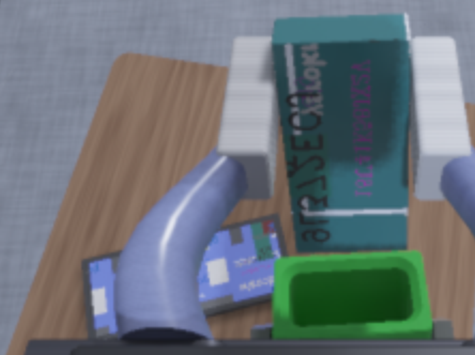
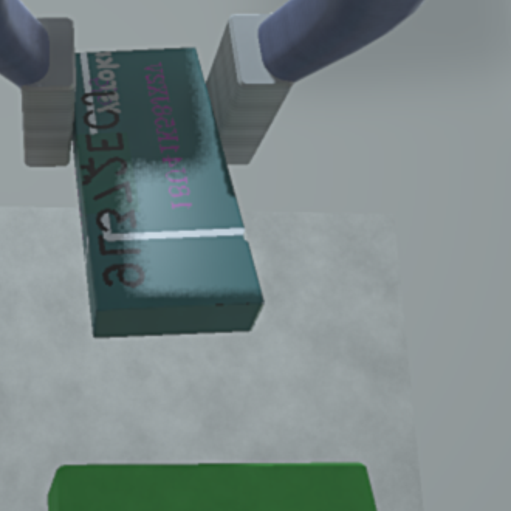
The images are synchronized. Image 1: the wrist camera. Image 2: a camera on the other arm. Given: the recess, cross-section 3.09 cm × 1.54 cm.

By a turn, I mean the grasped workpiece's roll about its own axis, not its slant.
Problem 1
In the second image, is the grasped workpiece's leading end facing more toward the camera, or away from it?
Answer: toward
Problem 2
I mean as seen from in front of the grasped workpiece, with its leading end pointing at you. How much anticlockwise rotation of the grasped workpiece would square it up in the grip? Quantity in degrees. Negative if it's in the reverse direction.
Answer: 0
